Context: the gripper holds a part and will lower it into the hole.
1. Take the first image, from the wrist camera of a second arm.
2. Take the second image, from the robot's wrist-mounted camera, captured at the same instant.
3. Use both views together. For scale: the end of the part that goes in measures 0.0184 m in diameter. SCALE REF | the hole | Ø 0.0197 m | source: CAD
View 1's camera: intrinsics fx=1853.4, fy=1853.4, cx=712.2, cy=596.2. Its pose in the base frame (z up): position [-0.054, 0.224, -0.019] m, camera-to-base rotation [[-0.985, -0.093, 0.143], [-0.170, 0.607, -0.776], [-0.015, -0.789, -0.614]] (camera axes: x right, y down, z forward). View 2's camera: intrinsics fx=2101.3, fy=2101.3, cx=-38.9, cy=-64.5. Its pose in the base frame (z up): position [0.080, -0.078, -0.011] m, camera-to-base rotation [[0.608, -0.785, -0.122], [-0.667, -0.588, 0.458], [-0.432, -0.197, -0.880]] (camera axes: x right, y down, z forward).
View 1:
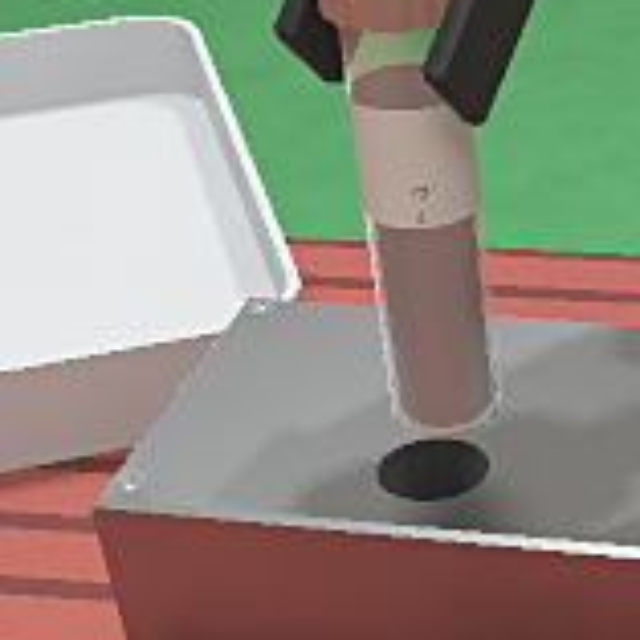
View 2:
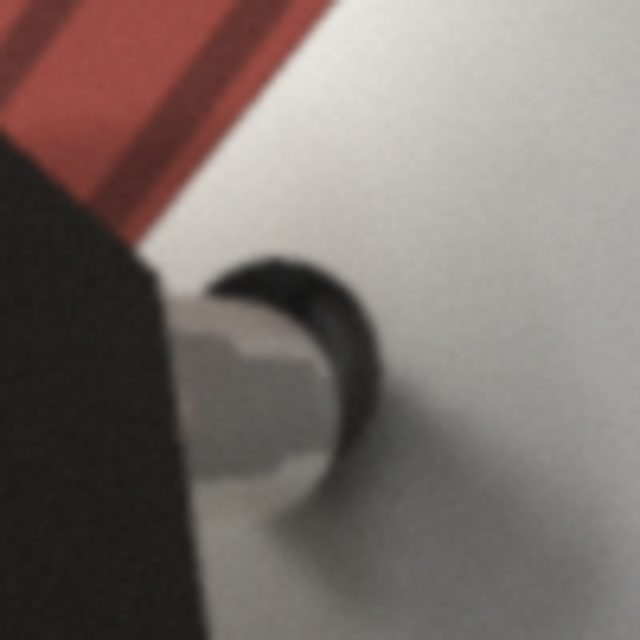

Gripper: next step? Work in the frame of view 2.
Move the part 0.4 cm toward the top of the picture. Then push it straight in.
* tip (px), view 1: (447,409)
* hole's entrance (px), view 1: (432,468)
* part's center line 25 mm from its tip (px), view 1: (432,279)
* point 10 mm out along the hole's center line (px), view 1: (426,420)
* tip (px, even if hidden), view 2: (237,410)
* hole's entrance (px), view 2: (276,365)
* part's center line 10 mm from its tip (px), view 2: (198,411)
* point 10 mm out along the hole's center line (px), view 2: (242,363)
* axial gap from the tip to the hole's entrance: 1.1 cm
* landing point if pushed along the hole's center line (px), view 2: (275,410)
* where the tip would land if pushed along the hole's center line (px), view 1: (454,462)

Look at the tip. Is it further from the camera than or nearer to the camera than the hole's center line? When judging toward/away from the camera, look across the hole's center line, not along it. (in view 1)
further
